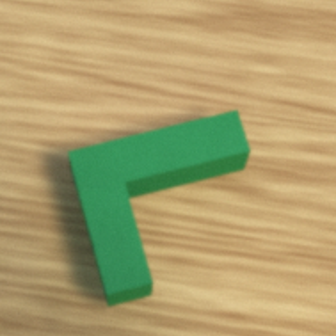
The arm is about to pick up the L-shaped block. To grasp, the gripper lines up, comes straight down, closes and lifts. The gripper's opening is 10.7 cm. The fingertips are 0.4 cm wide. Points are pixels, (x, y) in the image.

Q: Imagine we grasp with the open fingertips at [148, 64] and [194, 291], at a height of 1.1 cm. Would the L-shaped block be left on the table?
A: No.
